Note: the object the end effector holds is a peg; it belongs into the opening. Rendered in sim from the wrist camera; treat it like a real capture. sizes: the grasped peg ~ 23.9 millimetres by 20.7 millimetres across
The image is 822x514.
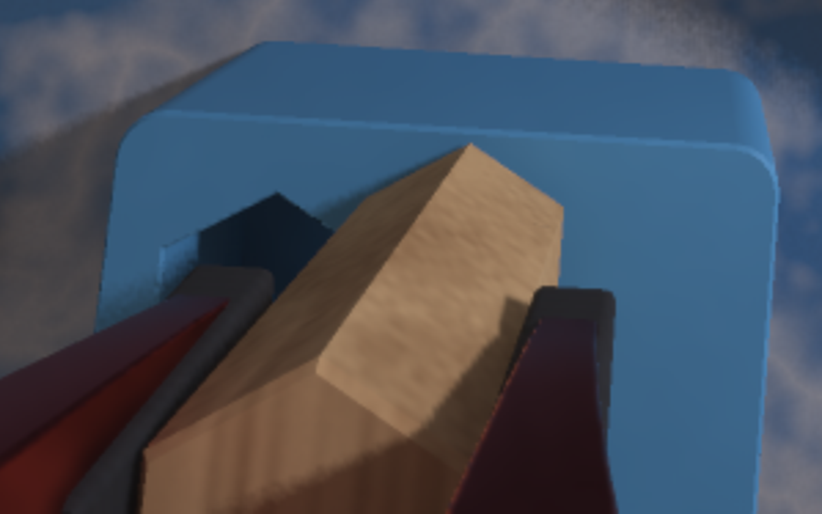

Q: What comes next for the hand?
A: Swing the peg's tail end 2.8° down in the image, pivoting on its leading end. Shift the peg 20.5 mm left and 5.5 mm down in the image. Then slide it straight in.
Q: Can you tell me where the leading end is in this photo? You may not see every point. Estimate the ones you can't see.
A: [461, 260]
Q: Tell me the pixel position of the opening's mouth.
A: [262, 317]
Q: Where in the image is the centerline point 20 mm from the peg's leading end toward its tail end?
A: [406, 362]
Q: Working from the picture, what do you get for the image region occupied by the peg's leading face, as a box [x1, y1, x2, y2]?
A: [363, 154, 557, 369]
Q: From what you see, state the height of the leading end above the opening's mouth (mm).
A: 0.7
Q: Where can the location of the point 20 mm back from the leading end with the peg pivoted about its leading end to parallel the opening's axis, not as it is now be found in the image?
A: [408, 374]
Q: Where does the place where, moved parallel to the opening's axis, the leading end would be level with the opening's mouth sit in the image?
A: [462, 257]
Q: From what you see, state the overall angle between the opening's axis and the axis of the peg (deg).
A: 2.9
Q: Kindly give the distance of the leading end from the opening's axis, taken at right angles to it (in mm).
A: 21.3
